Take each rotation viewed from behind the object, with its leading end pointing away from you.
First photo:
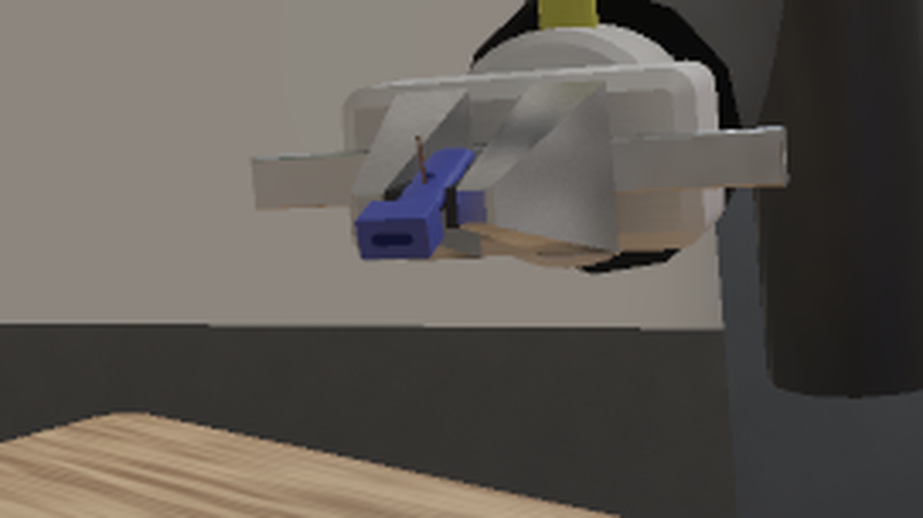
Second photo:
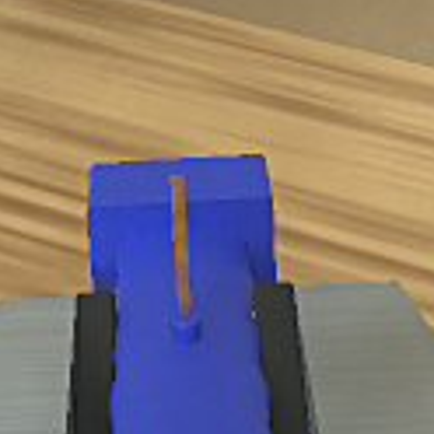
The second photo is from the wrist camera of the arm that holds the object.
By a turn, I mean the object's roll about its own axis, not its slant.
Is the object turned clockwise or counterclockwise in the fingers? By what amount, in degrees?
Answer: counterclockwise, 0.6°
